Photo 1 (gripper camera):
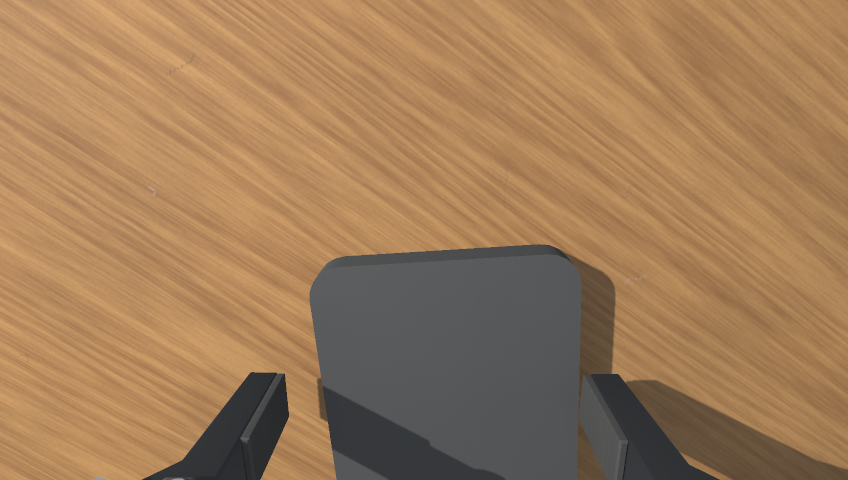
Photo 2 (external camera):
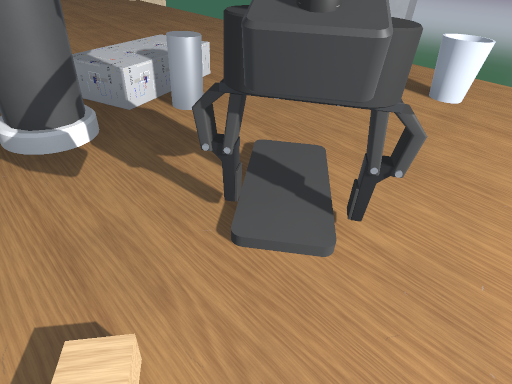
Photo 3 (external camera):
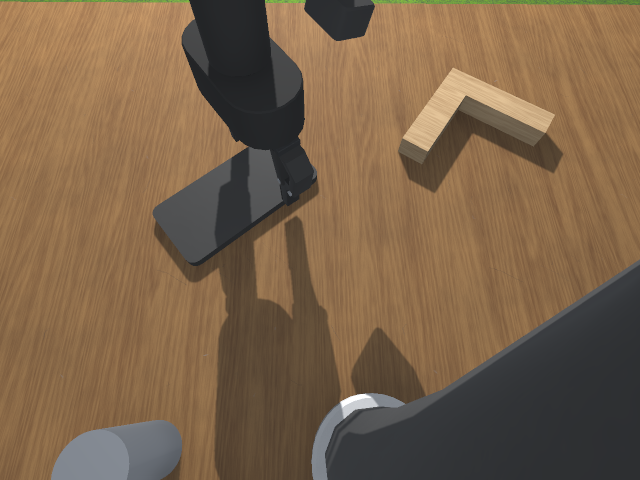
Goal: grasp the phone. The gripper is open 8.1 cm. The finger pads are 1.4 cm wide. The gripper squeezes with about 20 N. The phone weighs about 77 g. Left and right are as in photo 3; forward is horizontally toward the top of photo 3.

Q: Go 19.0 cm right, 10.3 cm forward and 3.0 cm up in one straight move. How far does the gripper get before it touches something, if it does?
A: All the way
